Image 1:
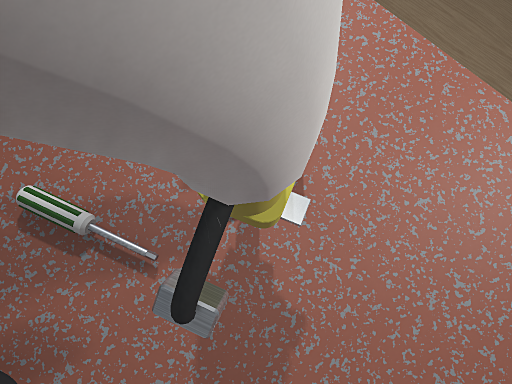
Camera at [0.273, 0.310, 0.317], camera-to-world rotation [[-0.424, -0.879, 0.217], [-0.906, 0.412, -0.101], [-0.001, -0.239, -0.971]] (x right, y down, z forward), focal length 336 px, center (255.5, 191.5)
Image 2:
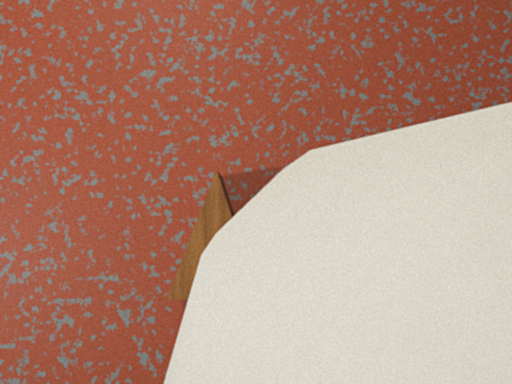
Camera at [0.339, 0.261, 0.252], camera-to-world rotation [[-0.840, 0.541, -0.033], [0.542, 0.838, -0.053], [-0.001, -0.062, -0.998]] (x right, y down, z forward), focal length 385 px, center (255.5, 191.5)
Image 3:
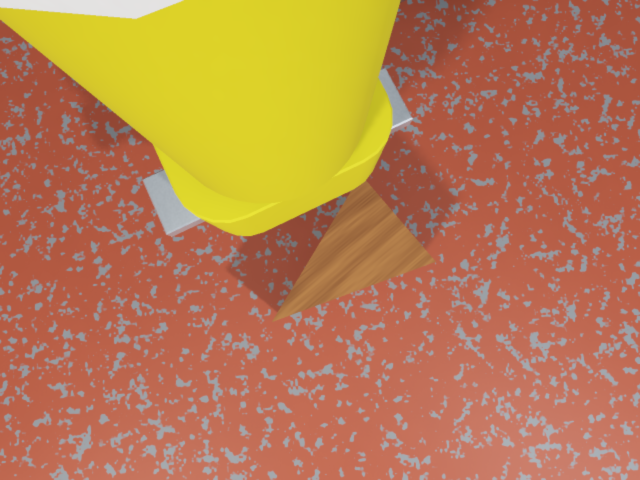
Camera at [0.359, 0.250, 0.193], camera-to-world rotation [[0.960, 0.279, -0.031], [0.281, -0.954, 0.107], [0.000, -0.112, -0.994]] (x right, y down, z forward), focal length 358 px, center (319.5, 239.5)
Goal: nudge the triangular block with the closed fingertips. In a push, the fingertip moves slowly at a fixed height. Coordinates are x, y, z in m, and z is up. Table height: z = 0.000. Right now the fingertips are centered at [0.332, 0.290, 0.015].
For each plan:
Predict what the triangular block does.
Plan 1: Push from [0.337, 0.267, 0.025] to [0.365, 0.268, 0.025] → It slides along with almost no turn.
